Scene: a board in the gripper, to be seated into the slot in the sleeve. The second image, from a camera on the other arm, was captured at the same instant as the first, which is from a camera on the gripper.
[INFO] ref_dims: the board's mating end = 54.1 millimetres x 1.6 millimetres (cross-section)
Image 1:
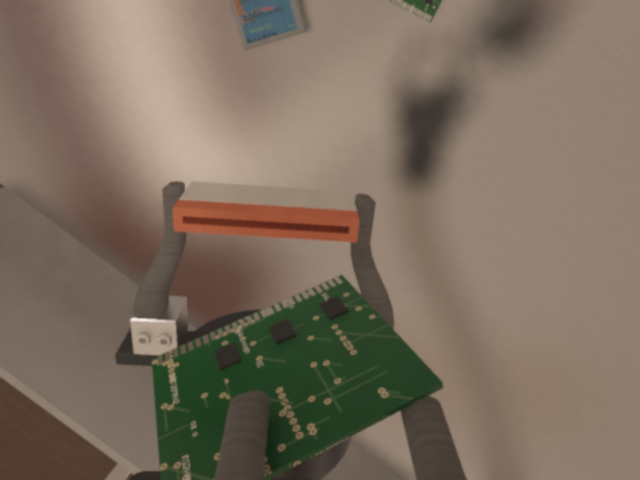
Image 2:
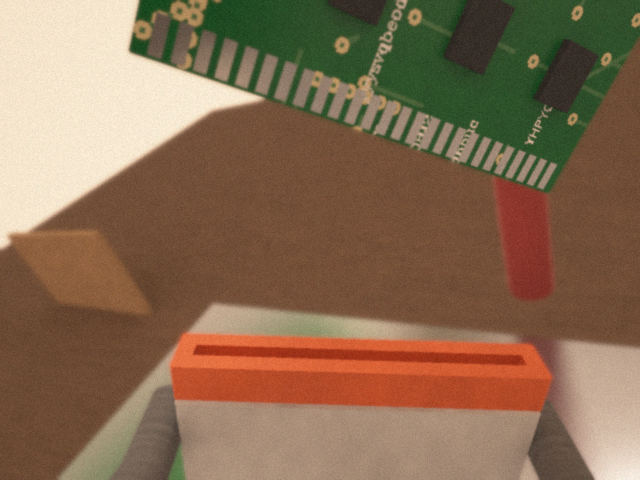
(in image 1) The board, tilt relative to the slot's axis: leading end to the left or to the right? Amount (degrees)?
left, 18°
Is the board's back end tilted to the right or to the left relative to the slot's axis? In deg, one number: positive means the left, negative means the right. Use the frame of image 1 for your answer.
-18
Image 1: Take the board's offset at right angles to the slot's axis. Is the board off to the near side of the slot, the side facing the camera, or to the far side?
far
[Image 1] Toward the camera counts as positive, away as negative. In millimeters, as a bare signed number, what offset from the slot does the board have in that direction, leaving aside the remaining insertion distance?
-9.6
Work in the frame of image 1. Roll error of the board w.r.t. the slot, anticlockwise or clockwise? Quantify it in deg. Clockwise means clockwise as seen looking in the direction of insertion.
anticlockwise, 20°
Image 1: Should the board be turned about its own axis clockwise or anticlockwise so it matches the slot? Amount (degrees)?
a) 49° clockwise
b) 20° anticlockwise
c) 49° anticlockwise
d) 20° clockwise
d
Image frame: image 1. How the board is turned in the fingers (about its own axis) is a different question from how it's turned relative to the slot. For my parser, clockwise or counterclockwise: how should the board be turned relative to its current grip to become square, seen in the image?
clockwise
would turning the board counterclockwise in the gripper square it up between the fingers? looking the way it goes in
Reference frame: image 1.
no
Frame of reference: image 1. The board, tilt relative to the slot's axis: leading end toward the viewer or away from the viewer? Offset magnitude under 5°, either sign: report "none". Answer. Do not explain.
away
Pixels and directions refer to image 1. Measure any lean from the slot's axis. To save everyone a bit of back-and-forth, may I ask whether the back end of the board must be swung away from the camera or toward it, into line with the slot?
Away
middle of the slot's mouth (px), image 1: (266, 225)
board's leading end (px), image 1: (251, 316)
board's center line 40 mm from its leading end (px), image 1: (298, 419)
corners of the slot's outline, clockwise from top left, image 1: (182, 216), (349, 226), (348, 234), (182, 223)
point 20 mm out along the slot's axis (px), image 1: (261, 252)
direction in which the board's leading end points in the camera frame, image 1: [-0.35, -0.36, 0.87]
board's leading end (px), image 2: (382, 137)
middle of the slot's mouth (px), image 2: (359, 355)
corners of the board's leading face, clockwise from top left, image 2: (136, 53), (536, 188), (544, 193), (136, 55)
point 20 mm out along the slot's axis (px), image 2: (368, 248)
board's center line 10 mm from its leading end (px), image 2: (420, 47)
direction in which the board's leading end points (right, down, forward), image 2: [-0.35, 0.87, 0.35]
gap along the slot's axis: 39.0 mm
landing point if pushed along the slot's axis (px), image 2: (359, 397)
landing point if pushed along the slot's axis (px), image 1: (263, 250)
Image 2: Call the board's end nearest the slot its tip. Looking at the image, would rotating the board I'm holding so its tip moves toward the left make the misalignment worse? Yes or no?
Yes
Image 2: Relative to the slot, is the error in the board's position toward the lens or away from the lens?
Toward the lens
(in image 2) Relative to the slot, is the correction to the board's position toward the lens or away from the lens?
Away from the lens
